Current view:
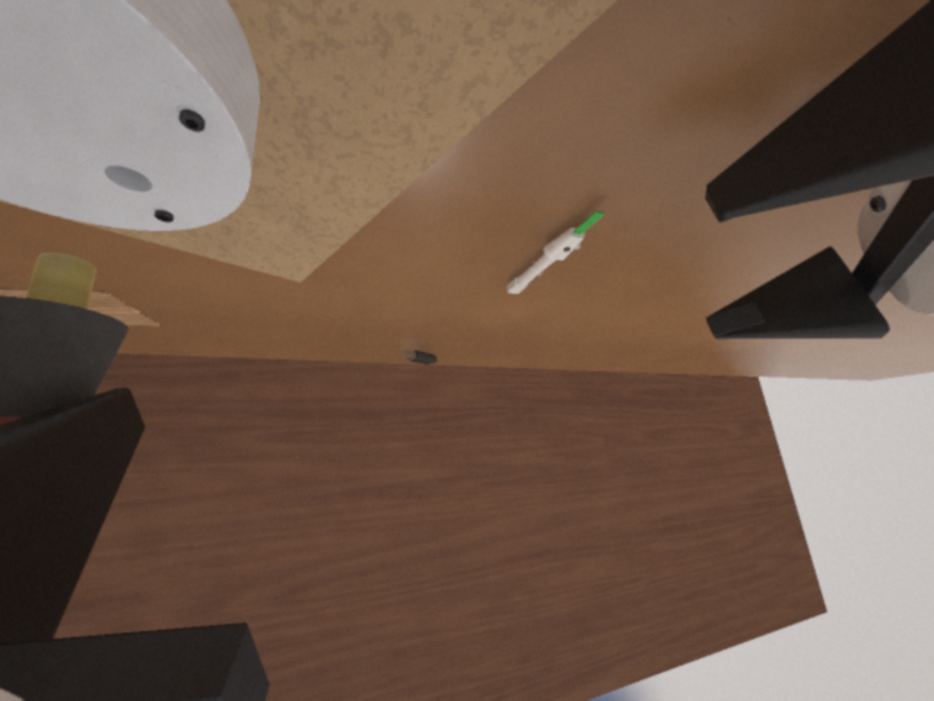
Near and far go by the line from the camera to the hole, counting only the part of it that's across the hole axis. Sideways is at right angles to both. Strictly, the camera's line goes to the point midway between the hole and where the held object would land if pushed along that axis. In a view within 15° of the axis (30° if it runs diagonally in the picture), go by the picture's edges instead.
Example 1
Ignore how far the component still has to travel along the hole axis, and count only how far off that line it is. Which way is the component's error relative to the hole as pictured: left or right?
Left
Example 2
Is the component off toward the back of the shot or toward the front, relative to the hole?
Toward the front
